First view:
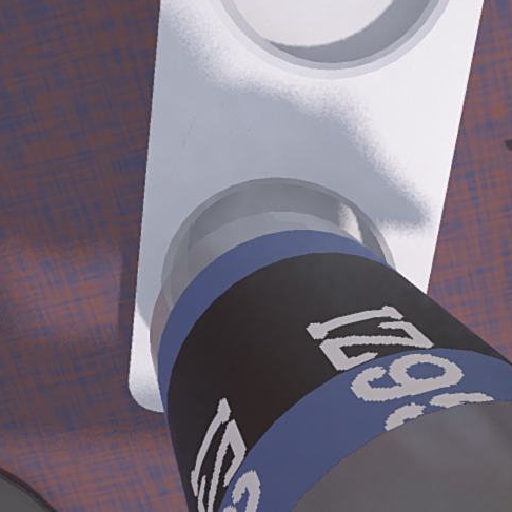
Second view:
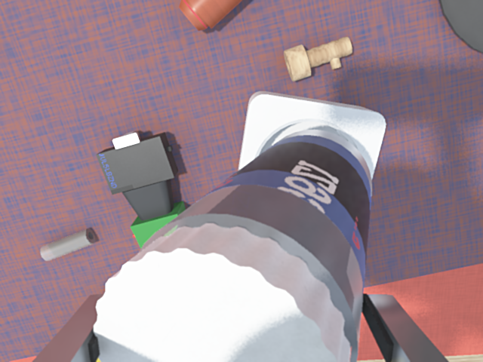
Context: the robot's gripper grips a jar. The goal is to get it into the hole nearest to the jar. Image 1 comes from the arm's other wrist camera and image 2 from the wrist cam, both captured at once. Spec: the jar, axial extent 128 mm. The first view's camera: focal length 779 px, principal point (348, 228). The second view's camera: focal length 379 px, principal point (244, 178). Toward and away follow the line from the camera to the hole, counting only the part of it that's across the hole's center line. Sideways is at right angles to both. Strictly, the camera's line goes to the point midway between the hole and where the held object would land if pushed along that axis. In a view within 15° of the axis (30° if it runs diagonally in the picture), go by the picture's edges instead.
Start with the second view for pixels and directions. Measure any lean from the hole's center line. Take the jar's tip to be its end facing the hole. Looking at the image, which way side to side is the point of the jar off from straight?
Right

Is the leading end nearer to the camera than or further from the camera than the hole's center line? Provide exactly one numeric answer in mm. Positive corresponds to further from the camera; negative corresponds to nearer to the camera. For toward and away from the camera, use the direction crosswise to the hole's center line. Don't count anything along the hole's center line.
-0.2
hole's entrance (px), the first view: (280, 293)
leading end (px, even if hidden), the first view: (272, 326)
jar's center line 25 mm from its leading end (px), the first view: (302, 372)
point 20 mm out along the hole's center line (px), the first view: (272, 324)
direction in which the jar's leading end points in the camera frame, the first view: [-0.33, -0.26, 0.91]
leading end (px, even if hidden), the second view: (313, 184)
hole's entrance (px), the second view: (306, 173)
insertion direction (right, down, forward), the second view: [0.00, -0.29, 0.96]
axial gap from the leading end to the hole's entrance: 20.5 mm
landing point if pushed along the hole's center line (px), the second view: (306, 173)
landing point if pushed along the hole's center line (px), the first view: (280, 294)

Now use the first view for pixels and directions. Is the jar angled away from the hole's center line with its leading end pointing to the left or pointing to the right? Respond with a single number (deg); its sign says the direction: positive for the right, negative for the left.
-19

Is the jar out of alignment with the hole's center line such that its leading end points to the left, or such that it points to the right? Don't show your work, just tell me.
left
